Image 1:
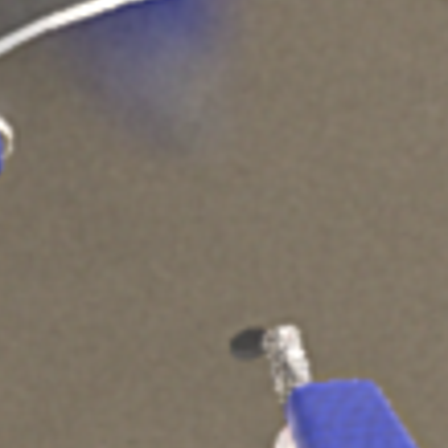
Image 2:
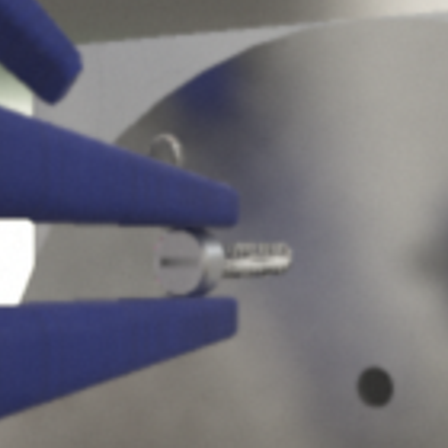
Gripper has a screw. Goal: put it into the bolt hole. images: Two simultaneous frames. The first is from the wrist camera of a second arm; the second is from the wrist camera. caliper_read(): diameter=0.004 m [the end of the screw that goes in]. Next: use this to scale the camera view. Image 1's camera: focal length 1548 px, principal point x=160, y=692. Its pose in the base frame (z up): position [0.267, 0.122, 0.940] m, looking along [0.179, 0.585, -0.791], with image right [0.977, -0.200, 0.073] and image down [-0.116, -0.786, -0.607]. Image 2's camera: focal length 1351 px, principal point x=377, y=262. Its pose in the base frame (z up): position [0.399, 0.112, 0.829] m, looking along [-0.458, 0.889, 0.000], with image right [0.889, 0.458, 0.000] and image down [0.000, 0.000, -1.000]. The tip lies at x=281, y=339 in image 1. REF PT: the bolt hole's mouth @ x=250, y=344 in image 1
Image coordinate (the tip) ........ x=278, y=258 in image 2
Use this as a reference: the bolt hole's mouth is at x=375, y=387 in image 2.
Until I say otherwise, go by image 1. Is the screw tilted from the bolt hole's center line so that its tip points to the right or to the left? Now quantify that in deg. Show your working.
Tip at x=281, y=339
10 mm back along its center line: x=299, y=401
If it were straight, that would be at x=304, y=399
The difference has a component of 5.1 px to the left
At about 9.47 px/mm, that's 5.1 / 9.47 = 0.5 mm
Its rear end leans asin(0.5 / 10) = 3° that way, so its tip points to the right
So: 3 degrees right

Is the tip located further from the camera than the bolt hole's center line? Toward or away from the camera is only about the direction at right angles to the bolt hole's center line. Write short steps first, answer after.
Image 1: tip at x=281, y=339, bolt hole at x=250, y=344
Image 2: tip at x=278, y=258, bolt hole at x=375, y=387
Let g be the gap along the axis, d the offset away from image 1's camera, and s the offset to the right in image 1
s ≈ 3.6 mm
In image 1 it looks 0.7 mm out along the axis: 0.68 g + 0.73 d - 0.01 s = 0.7
In image 2 it looks -17.1 mm across the axis (down is positive): 0.98 d - 0.2 s = -17.1
Solving: g = 19.0 mm, d = -16.7 mm
So: no
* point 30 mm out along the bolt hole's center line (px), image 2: x=250, y=409
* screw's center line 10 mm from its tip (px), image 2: x=229, y=260
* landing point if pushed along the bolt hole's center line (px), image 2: x=354, y=259
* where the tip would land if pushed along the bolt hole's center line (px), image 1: x=241, y=235

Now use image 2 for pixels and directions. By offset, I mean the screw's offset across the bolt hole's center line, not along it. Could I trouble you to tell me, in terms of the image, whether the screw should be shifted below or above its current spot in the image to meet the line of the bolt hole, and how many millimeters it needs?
Below, 17.0 mm

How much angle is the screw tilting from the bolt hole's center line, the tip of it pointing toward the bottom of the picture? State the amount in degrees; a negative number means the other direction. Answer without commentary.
-1
